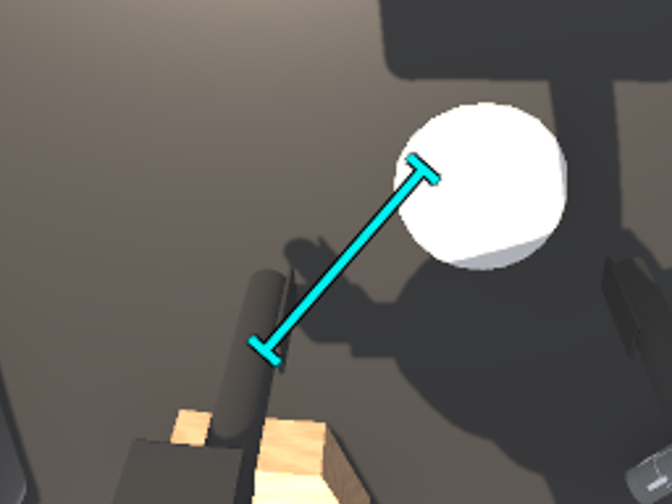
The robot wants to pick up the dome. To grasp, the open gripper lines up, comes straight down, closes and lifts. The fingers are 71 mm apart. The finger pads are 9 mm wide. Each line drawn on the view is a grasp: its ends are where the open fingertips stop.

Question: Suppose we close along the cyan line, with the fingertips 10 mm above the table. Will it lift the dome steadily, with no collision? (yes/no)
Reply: no
